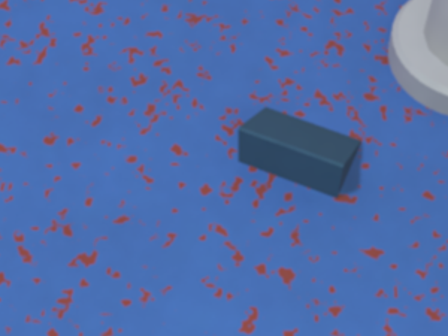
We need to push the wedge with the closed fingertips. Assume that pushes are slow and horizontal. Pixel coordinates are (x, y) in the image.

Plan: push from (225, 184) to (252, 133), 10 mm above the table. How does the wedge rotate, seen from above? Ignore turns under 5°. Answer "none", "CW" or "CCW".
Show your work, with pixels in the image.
In the image, it goes mostly up.
The center of mass is at (297, 149).
The push's line passes left of the center of mass.
Pushing up, left of the center of mass, turns it clockwise.
Answer: CW
